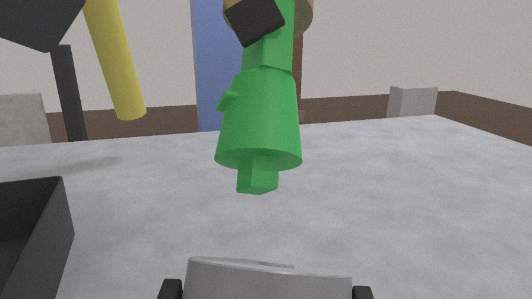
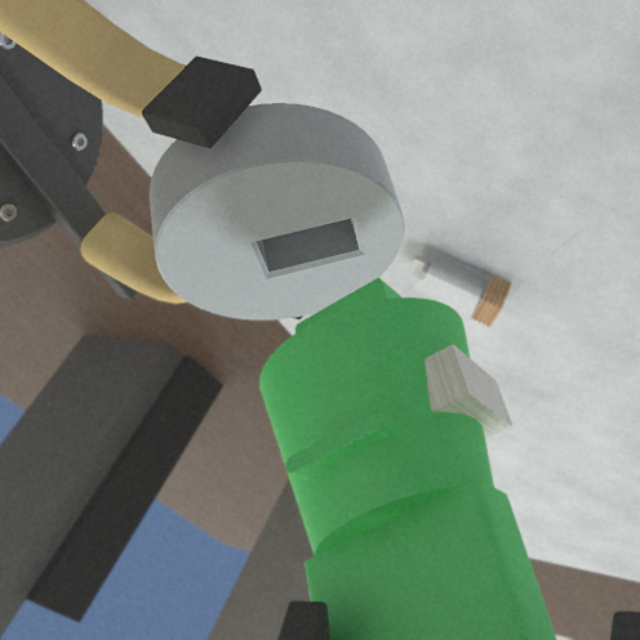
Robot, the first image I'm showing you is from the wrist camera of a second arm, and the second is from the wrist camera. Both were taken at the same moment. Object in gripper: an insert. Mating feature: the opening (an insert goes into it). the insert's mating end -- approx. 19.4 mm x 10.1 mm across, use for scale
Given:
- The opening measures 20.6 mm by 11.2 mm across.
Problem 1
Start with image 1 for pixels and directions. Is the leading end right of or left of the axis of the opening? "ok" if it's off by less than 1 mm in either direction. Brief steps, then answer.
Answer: Leading end at [255, 191], opening at [274, 264]
Gap along the axis ≈ 25.2 mm
Pushed straight in, it lands at [248, 261]
Its miss has a component of 26.7 px left
Scale that way ≈ 2.87 px/mm
Offset = 26.7 / 2.87 = 9.3 mm
So: Left
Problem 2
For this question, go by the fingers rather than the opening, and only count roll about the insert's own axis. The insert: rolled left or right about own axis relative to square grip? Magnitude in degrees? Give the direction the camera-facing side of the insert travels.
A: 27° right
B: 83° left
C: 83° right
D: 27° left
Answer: A
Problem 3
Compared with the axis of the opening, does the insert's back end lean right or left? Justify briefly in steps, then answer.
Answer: Leading end at [255, 191]
50 mm back along its center line: [263, 72]
If it were straight, that would be at [268, 72]
The difference has a component of 4.8 px left
At about 2.4 px/mm, that's 4.8 / 2.4 = 2.0 mm
Its back end leans asin(2.0 / 50) = 2° that way, so its leading end points right
So: Left
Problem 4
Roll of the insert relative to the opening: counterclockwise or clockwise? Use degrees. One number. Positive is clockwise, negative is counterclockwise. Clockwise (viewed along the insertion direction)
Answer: -25
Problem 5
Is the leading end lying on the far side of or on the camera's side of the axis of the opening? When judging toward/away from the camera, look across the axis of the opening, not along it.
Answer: Far side
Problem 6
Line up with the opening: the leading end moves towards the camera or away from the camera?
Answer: Towards
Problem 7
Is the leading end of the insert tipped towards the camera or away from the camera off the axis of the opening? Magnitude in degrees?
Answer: 0°
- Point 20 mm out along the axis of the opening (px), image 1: [279, 205]
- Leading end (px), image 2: [351, 311]
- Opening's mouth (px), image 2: [310, 248]
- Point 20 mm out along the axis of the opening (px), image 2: [328, 323]
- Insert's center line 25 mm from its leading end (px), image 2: [380, 425]
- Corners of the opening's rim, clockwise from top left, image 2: [256, 244], [352, 221], [360, 253], [269, 275]
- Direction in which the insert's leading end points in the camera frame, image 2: [-0.29, -0.79, 0.55]
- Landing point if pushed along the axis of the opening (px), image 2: [326, 214]
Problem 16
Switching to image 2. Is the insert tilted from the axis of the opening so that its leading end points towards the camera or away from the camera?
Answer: Away
